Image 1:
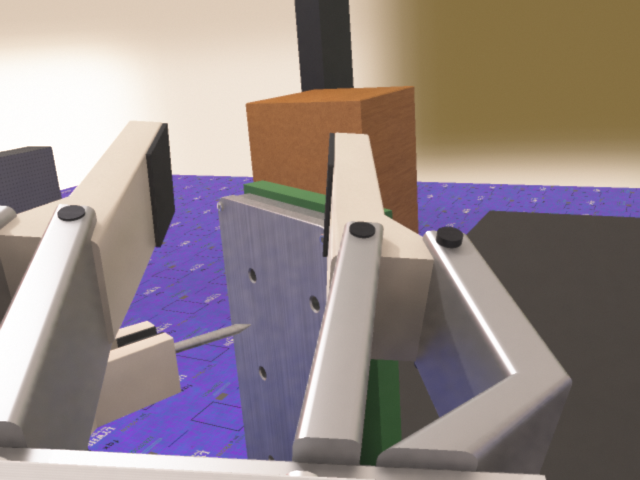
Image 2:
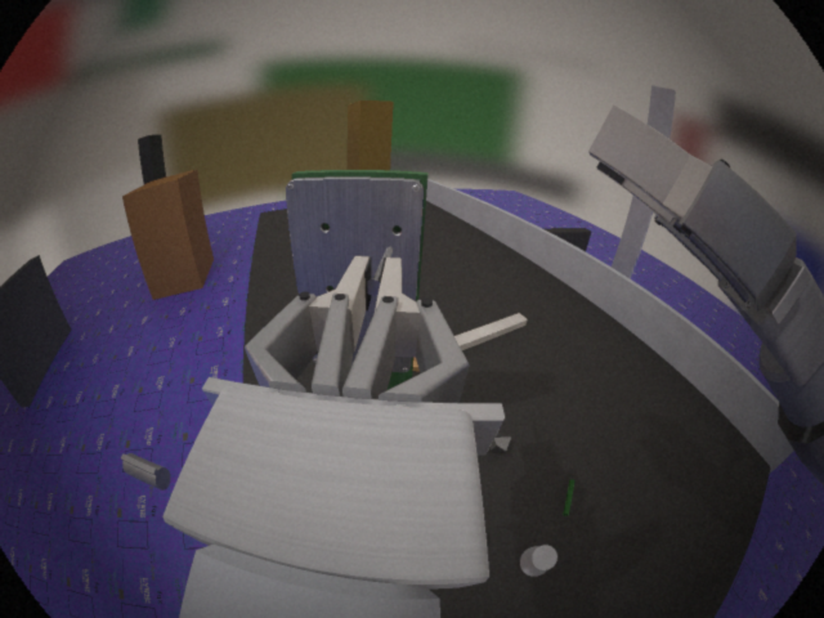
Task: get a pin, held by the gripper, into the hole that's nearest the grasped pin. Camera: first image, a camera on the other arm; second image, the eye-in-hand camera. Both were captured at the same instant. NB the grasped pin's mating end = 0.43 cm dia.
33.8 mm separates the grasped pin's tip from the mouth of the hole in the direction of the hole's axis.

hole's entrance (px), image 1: (314, 304)
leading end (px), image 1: (250, 324)
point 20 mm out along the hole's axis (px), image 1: (277, 316)
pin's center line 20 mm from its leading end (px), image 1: (208, 338)
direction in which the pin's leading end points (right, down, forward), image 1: [0.83, -0.22, 0.52]
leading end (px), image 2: (391, 246)
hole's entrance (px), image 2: (396, 230)
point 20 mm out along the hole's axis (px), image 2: (394, 239)
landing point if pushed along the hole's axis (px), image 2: (396, 230)
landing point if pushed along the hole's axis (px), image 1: (314, 303)
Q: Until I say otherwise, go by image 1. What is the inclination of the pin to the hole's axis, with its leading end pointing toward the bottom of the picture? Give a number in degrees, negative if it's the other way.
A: +1
